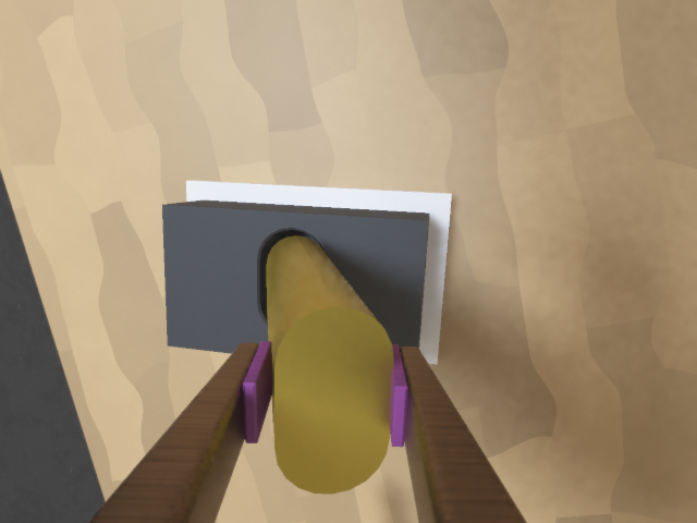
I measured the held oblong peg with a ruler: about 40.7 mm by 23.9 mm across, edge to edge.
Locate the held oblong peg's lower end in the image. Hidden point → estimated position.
(296,285)
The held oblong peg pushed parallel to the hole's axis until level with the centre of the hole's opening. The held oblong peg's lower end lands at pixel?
(302,280)
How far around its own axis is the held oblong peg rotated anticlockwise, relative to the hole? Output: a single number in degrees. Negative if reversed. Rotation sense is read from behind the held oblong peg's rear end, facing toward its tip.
1
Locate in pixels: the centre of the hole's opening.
(291,283)
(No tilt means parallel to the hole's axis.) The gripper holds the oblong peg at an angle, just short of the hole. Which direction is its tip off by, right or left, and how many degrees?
Left, 22 degrees
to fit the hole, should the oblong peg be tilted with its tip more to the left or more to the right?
right
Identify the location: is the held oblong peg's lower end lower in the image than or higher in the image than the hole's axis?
Higher
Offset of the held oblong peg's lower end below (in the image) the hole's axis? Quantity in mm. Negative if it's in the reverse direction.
-1.6
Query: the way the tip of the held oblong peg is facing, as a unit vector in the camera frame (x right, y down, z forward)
[-0.19, -0.19, 0.96]
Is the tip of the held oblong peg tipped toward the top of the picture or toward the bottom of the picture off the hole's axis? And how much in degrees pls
Up, 1°
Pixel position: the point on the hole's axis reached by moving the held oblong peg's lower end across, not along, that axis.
(284,288)
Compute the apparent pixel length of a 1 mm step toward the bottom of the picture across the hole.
2.3
